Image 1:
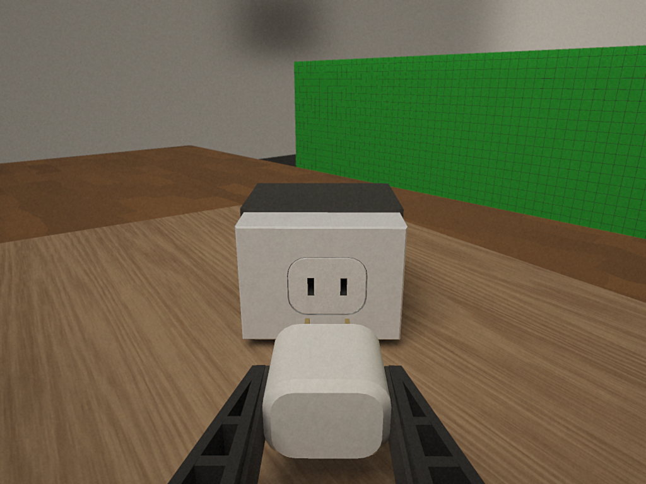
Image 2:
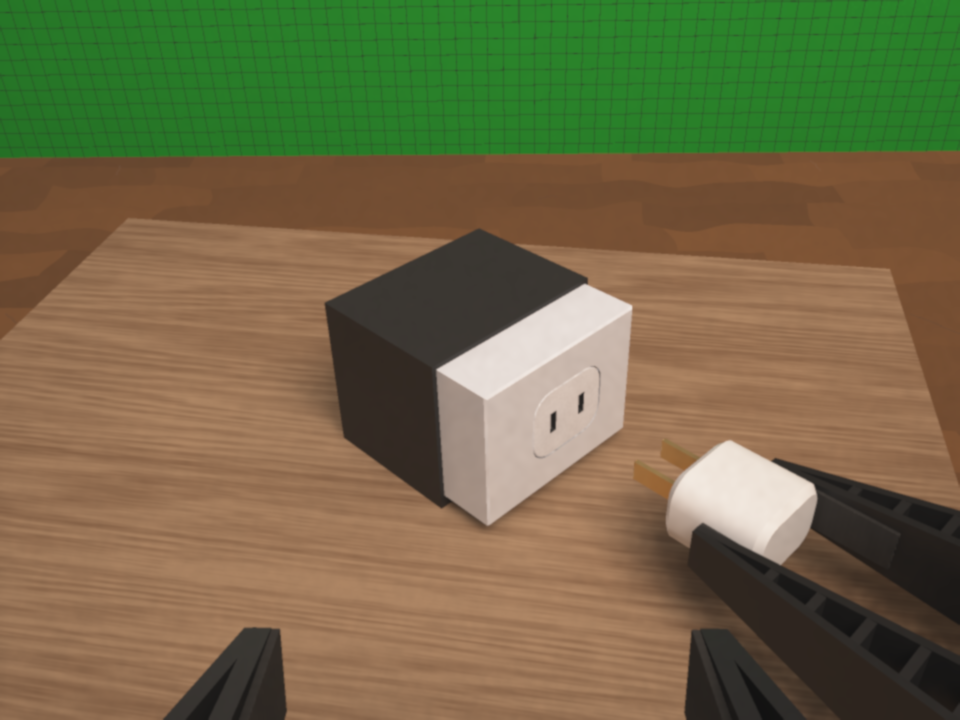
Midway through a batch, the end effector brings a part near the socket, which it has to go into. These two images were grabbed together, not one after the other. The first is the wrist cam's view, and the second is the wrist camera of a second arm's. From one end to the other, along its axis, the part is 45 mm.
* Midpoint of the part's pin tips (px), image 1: [327, 326]
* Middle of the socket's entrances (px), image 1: [327, 286]
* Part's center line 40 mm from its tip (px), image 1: [326, 412]
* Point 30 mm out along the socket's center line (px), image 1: [327, 326]
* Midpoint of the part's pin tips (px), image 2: [648, 457]
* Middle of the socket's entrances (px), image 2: [567, 412]
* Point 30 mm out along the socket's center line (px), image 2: [646, 457]
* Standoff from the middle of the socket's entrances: 30.6 mm
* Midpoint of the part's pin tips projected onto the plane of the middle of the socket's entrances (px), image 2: [567, 411]
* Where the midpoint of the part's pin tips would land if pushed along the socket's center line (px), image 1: [327, 286]

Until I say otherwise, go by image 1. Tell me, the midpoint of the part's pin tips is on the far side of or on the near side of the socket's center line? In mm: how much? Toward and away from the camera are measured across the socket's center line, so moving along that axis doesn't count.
Near side, 0.4 mm

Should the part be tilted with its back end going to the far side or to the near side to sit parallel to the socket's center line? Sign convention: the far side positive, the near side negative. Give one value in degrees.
0
